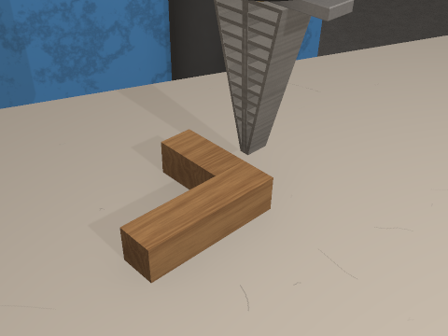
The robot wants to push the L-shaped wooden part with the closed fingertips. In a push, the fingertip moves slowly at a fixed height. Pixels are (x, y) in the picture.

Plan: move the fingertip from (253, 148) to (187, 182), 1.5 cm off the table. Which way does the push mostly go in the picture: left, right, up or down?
left

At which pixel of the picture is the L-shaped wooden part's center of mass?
(201, 197)

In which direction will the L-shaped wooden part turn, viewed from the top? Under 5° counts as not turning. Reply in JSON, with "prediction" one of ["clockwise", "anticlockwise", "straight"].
{"prediction": "anticlockwise"}
